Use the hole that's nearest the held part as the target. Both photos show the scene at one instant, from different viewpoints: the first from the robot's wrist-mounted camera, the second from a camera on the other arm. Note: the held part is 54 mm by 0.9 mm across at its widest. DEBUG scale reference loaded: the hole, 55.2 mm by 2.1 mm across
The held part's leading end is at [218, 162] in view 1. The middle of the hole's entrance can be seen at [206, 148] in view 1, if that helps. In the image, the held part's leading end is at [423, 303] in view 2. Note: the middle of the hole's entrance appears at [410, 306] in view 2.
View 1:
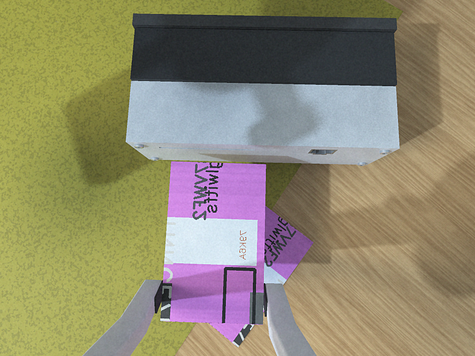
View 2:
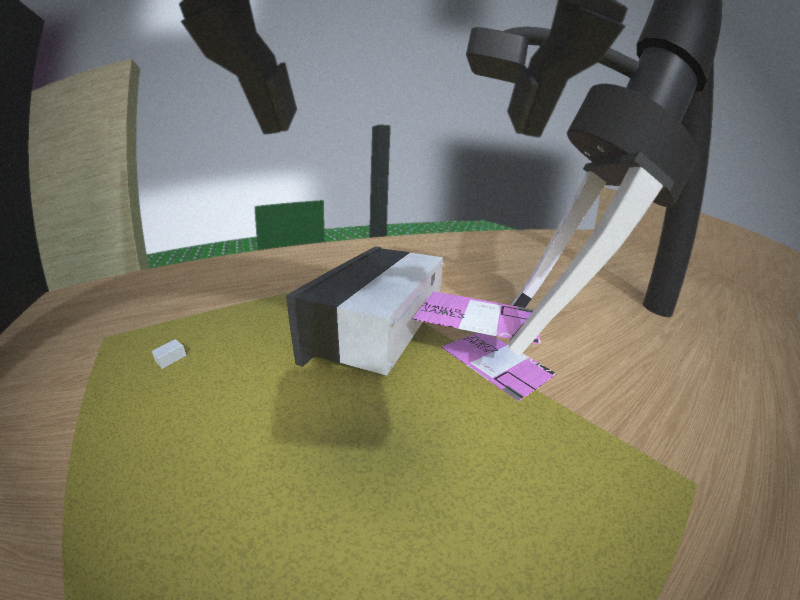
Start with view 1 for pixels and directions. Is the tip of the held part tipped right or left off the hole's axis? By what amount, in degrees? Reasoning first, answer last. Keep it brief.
Tip at [218, 162]
50 mm back along its center line: [214, 252]
If it were straight, that would be at [215, 252]
The difference has a component of 0.4 px left
At about 1.84 px/mm, that's 0.4 / 1.84 = 0.2 mm
Its tail end leans asin(0.2 / 50) = 0° that way
=> 0 degrees

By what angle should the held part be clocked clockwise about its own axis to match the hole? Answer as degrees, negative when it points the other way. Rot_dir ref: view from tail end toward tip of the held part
-1

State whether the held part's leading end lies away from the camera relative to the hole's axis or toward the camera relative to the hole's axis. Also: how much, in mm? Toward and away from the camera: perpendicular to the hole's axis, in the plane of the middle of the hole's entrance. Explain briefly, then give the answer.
View 1: tip at [218, 162], hole at [206, 148]
View 2: tip at [423, 303], hole at [410, 306]
Let g be the gap along the axis, d the offset away from view 1's camera, and s the offset to the right in view 1
s ≈ 7.0 mm
In view 1 it looks 7.6 mm out along the axis: 0.97 g + 0.25 d - 0.01 s = 7.6
In view 2 it looks -3.9 mm across the axis (down is positive): 0.94 d - 0.34 s = -3.9
Solving: g = 8.3 mm, d = -1.6 mm
=> toward, 1.6 mm

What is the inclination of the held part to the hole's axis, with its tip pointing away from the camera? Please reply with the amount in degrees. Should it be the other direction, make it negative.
0

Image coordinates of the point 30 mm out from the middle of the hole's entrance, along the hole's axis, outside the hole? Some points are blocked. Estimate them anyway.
[204, 200]

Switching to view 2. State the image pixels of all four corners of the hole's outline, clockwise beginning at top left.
[420, 292], [420, 294], [396, 323], [397, 321]

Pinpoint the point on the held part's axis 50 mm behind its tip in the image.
[490, 316]

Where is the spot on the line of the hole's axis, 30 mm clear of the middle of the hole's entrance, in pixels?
[450, 314]

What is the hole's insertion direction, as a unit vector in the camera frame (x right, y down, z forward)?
[-0.94, -0.17, 0.30]

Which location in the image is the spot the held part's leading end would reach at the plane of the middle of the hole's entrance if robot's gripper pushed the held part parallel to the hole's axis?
[413, 301]

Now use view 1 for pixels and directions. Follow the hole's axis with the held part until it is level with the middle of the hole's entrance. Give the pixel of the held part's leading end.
[219, 148]
